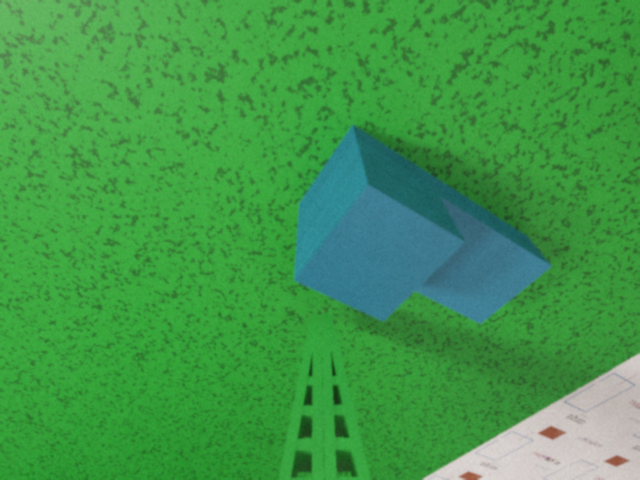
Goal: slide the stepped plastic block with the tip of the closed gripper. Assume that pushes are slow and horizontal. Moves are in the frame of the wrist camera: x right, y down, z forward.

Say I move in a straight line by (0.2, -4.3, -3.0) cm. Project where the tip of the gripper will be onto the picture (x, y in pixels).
(328, 205)

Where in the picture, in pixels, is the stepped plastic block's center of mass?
(408, 234)

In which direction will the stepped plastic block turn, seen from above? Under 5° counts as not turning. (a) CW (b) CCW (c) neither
a
